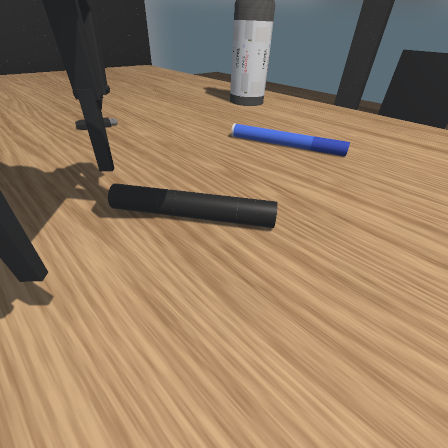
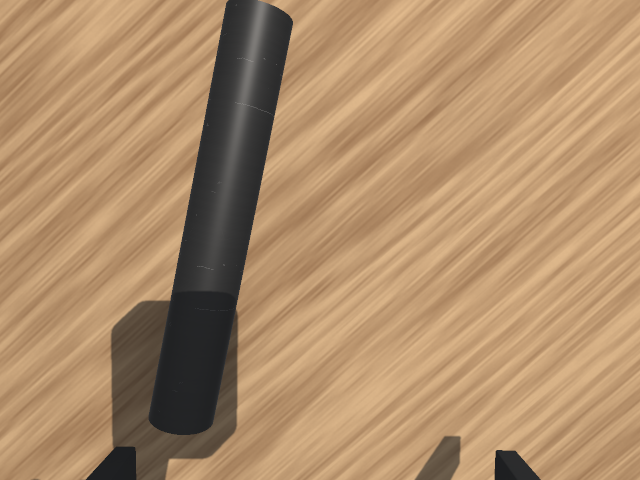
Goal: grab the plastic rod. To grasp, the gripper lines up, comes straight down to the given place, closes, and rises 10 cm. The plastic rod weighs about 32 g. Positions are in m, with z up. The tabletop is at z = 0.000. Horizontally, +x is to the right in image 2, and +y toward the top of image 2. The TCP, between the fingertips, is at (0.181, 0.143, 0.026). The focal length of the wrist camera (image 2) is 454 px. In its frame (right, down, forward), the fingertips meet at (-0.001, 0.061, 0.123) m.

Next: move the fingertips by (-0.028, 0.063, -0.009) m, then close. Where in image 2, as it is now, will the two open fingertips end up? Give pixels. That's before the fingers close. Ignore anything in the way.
(40, 228) and (389, 232)

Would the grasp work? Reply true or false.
false

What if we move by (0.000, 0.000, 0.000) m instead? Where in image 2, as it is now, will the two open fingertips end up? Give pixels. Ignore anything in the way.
(136, 463) and (494, 466)
